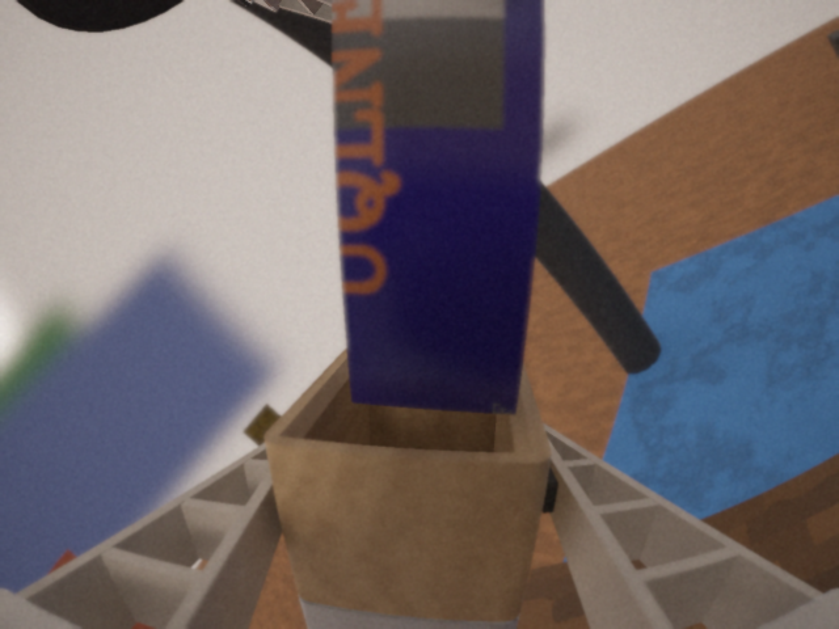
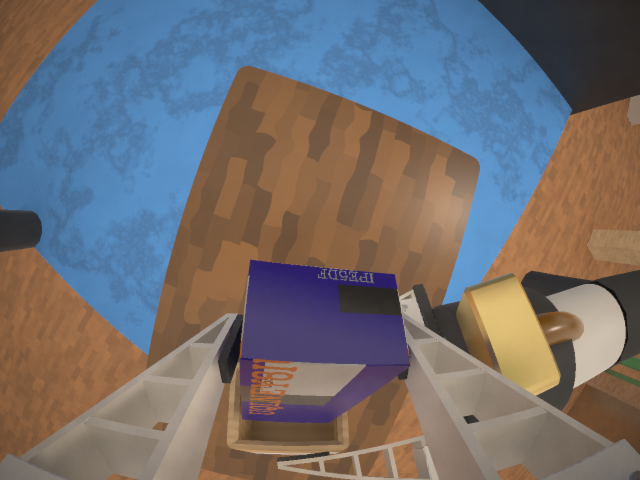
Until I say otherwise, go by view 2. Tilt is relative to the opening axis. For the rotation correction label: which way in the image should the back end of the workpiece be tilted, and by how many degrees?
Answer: Left, 11°
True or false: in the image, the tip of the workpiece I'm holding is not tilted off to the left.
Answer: False
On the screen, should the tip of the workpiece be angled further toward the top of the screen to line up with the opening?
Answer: Yes
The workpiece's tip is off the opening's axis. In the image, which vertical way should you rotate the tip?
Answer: Up
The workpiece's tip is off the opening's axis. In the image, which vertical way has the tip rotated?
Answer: Down
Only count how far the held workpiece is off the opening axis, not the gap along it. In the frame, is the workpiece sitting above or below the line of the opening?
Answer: Above
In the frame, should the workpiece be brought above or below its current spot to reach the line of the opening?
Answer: Below
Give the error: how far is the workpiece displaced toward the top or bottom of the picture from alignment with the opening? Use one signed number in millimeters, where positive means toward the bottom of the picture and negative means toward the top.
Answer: -3.6 mm
